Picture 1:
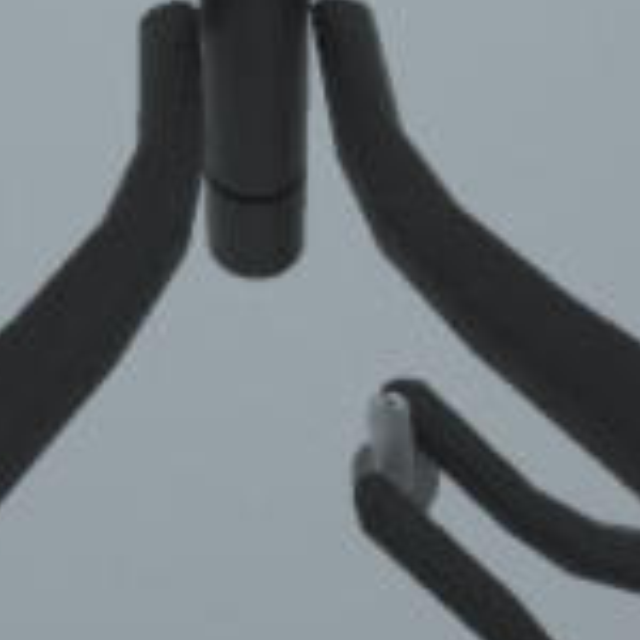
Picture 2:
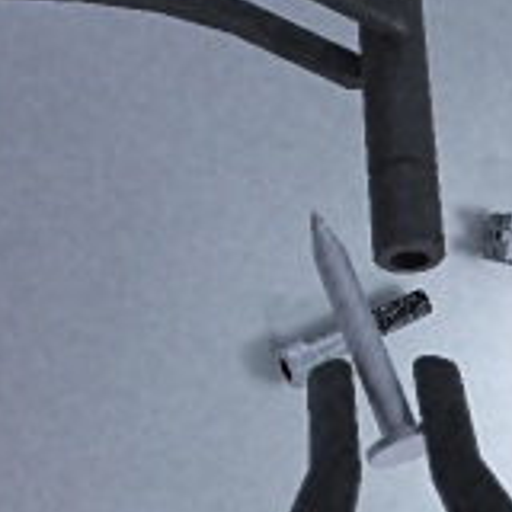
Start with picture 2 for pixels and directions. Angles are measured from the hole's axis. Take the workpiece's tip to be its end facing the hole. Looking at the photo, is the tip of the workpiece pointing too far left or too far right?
It's pointing too far left.
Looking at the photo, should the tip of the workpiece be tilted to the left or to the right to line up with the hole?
To the right.
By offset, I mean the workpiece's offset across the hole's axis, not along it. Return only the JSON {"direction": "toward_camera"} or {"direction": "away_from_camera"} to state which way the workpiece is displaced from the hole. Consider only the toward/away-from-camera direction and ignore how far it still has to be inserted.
{"direction": "toward_camera"}
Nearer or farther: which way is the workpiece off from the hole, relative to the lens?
Nearer
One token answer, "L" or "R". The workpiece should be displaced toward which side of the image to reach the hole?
R
